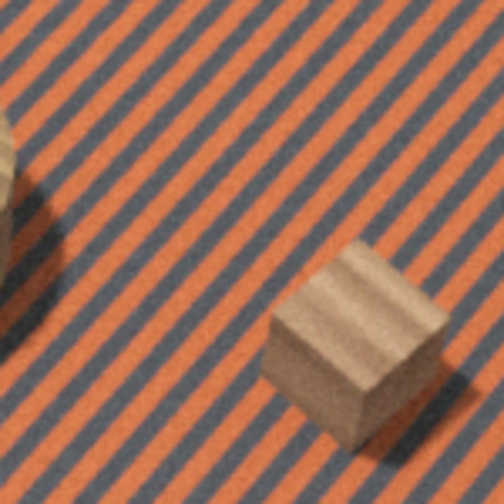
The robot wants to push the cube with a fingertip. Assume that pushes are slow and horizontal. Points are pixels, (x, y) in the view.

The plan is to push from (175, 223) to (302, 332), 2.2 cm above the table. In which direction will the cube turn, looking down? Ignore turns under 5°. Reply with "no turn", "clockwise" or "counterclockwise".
counterclockwise
